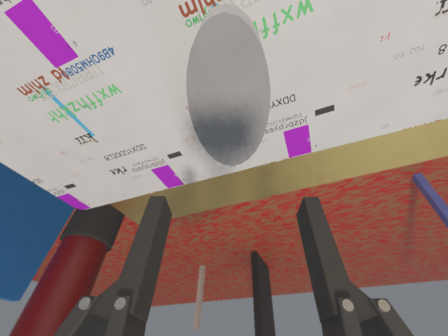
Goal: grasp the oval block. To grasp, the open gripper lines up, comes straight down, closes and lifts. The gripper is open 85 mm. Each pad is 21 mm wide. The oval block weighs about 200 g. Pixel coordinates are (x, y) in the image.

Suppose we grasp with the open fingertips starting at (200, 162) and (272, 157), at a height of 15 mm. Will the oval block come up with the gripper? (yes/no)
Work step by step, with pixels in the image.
Way in: clear.
The fingers overlap it by 15 mm from their tips.
They meet a corner or a slope.
That's too steep for friction to hold.
Answer: no
